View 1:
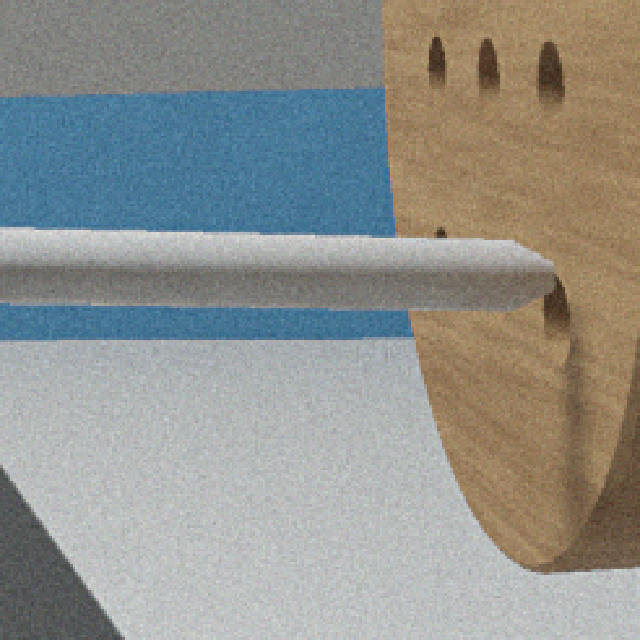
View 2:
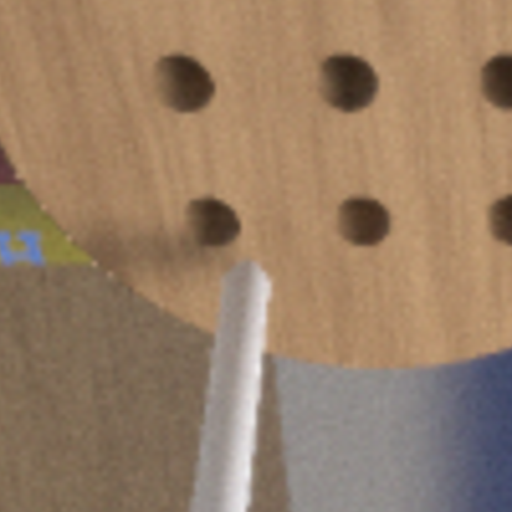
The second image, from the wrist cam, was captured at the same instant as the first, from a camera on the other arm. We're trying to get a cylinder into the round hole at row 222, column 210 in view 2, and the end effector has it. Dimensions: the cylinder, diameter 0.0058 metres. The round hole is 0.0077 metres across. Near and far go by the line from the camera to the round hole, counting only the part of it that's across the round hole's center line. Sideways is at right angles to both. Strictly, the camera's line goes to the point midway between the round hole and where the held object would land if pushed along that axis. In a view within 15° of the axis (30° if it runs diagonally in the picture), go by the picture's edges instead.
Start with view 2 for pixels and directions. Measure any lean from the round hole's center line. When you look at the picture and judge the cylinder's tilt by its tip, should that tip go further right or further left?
The tip should go further right.
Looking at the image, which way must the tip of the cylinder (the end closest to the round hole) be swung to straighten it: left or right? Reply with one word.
right
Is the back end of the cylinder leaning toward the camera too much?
No
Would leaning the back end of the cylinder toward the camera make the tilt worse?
No
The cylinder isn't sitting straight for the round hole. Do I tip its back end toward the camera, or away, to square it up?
Toward
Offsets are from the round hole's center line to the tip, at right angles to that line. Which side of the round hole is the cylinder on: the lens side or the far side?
the far side
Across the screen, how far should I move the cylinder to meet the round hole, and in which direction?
6 mm to the left
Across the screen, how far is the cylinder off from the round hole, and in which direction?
6 mm to the right
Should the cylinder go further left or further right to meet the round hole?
left
